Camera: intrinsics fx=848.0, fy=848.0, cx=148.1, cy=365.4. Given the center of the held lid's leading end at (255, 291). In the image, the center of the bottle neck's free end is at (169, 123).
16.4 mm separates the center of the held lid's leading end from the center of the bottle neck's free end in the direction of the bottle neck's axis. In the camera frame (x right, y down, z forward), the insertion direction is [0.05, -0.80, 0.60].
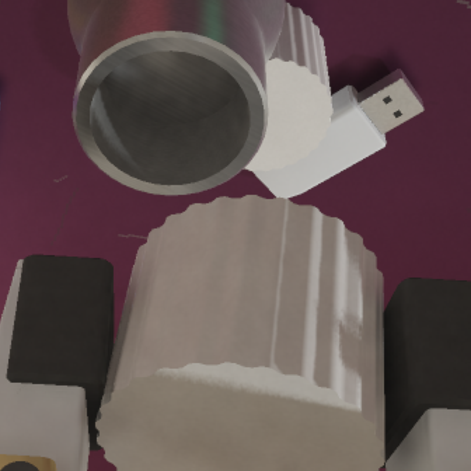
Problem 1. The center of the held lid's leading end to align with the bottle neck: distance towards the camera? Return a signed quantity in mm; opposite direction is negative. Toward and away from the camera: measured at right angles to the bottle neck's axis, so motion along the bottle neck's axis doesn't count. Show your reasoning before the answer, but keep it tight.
Leading end at (255, 291), bottle neck at (169, 123)
Gap along the axis ≈ 16.4 mm
Pushed straight on, it lands at (251, 202)
Its miss has a component of 80.5 px away from the camera
Scale that way ≈ 6.05 px/mm
Offset = 80.5 / 6.05 = 13.3 mm
So: +13.3

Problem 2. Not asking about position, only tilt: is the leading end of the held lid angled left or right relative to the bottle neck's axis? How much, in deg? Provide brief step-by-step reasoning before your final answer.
Leading end at (255, 291)
20 mm back along its center line: (239, 422)
If it were straight, that would be at (260, 424)
The difference has a component of 20.8 px left
At about 9.04 px/mm, that's 20.8 / 9.04 = 2.3 mm
Its back end leans asin(2.3 / 20) = 7° that way, so its leading end points right
So: right, 7 degrees

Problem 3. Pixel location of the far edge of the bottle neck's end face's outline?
(173, 195)

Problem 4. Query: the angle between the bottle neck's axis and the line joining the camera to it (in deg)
37 degrees

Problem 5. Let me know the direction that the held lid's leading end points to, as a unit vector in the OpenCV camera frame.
[0.16, -0.78, 0.60]
